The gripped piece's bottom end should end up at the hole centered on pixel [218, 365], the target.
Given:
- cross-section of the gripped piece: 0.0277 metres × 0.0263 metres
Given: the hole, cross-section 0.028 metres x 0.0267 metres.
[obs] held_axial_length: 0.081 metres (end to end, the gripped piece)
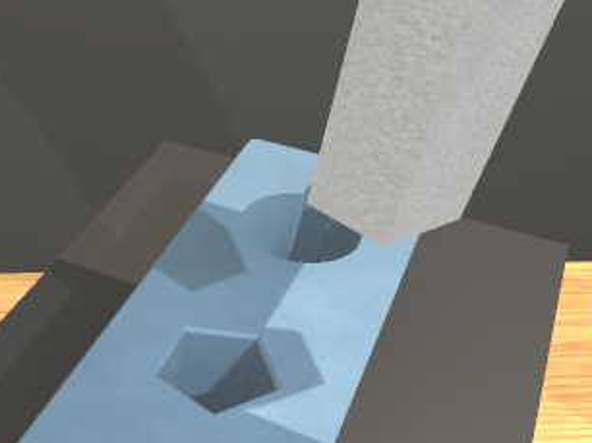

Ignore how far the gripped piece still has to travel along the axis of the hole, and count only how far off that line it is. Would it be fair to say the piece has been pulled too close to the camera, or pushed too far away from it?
pushed
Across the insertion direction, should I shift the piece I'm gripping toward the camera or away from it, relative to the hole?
I should shift it toward the camera.
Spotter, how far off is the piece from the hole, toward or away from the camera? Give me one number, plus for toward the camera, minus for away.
-8 mm
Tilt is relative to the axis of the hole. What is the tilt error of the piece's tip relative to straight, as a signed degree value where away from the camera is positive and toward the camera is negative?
+5°
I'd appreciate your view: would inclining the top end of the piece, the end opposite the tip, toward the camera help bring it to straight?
No
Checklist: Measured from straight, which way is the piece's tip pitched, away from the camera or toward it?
The tip is pitched 5° away from the camera.
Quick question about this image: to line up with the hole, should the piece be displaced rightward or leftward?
It should be displaced leftward.
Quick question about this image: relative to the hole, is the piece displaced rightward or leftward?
It's displaced rightward.
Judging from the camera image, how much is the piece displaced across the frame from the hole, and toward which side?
23 mm toward the right
